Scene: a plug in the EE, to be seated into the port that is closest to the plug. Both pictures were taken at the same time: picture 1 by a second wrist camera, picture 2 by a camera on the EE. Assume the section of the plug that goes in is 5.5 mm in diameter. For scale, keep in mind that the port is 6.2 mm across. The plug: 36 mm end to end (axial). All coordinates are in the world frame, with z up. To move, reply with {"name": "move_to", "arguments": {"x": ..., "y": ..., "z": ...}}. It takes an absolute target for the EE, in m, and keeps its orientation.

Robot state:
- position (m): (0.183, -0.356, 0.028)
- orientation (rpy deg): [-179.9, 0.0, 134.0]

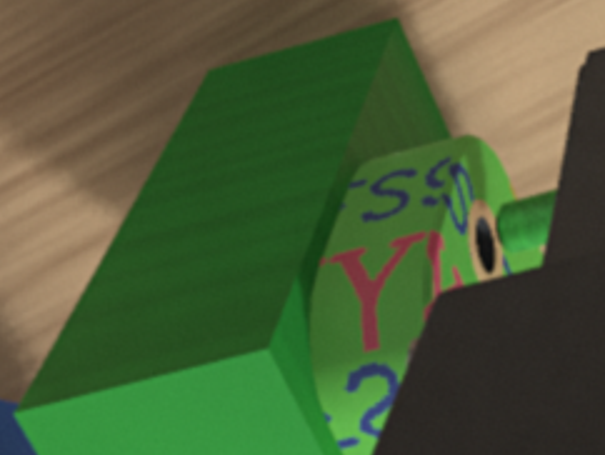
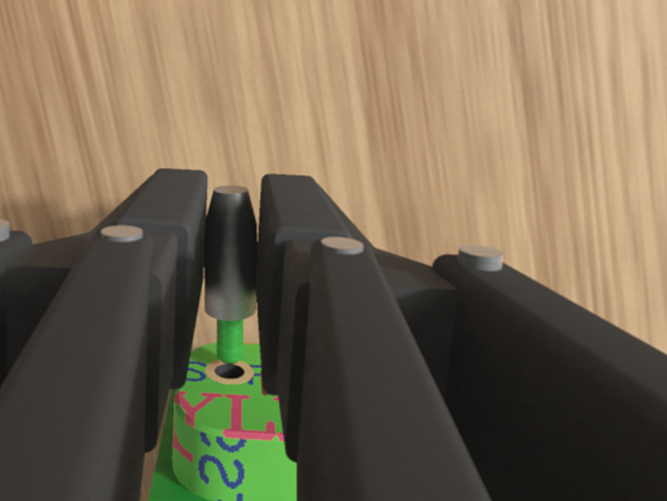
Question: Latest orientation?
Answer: [-179.9, 0.0, 134.0]

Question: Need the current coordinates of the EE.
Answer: (0.183, -0.356, 0.028)
